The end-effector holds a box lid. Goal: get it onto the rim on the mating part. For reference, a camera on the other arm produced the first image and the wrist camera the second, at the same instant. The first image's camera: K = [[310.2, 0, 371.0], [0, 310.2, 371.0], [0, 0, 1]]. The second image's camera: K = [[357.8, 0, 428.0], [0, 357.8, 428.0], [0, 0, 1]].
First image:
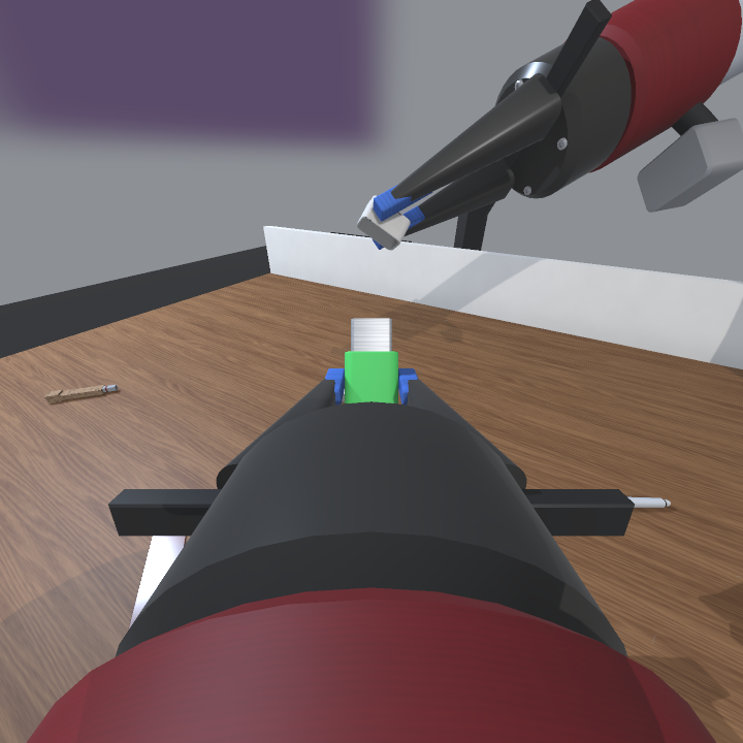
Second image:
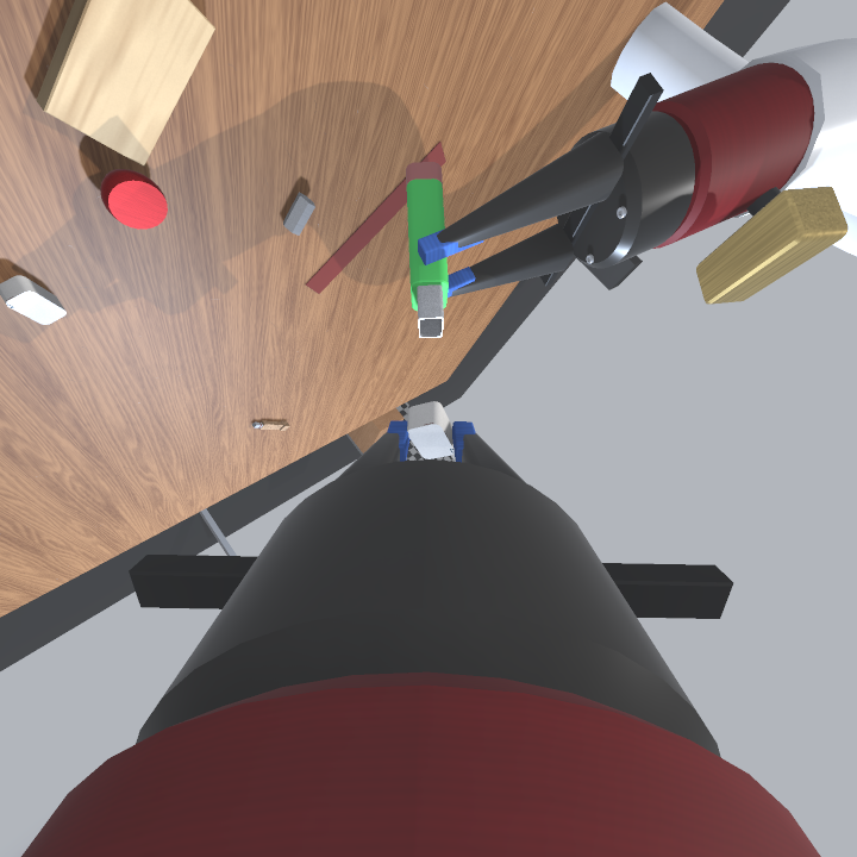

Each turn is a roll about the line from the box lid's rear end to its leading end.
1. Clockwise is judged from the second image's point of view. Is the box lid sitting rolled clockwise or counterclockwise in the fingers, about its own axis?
counterclockwise
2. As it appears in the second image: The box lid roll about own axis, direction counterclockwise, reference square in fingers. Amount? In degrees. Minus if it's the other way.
20.7
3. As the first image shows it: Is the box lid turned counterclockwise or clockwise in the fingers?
clockwise
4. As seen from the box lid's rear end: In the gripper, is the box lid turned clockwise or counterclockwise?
counterclockwise
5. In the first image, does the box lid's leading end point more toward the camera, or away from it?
toward
